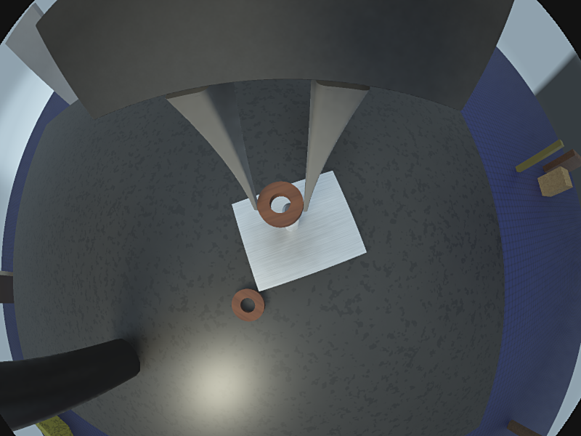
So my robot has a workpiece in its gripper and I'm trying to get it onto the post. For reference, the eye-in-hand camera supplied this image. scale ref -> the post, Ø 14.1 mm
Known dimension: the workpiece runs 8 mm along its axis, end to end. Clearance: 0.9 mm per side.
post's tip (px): (290, 210)
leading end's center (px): (281, 205)
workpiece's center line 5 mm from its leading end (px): (280, 203)
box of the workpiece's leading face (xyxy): [259, 185, 303, 227]
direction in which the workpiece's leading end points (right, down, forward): [0.07, 0.18, 0.98]
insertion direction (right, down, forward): [0.04, 0.19, 0.98]

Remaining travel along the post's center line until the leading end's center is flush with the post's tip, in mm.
Hard to tell at this size: probably 0 to 8 mm. A closer look would settle it.
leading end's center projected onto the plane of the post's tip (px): (281, 207)

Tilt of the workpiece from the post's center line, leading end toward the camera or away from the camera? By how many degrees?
0°

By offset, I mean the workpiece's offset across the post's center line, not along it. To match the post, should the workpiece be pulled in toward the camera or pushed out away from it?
Pulled in

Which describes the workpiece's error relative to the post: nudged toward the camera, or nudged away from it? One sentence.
It's nudged away from the camera.
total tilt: 2°
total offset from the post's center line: 8 mm
